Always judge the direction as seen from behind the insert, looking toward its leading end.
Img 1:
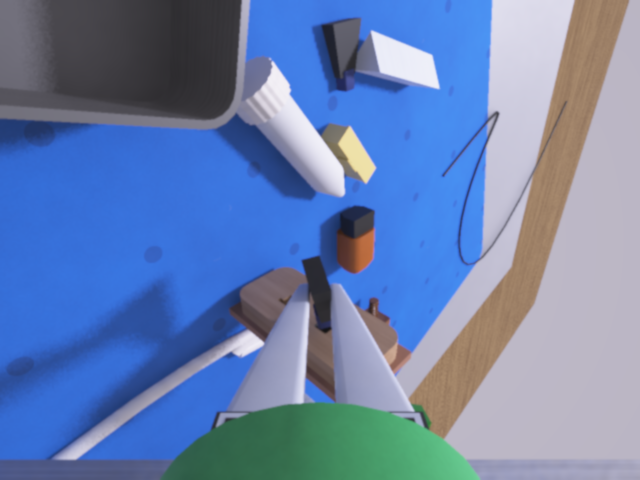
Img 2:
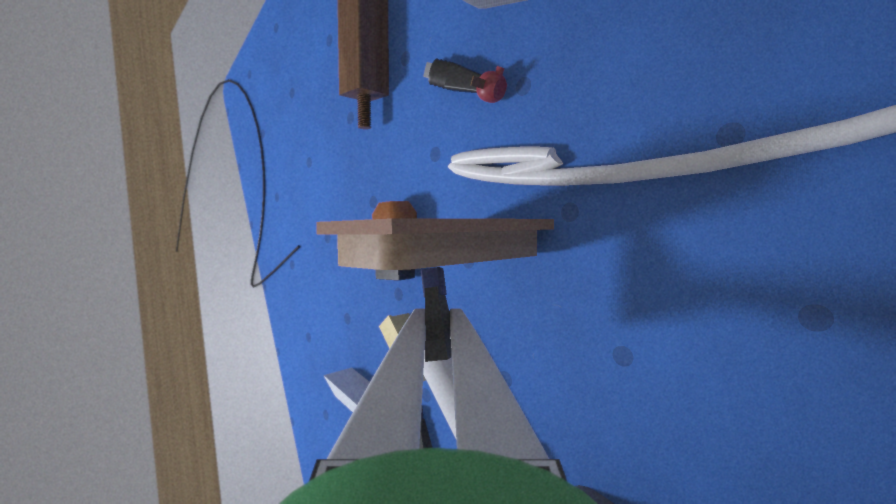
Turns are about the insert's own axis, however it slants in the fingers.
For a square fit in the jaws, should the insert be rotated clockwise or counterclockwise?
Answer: clockwise

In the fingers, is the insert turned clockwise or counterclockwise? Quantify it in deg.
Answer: counterclockwise, 13°
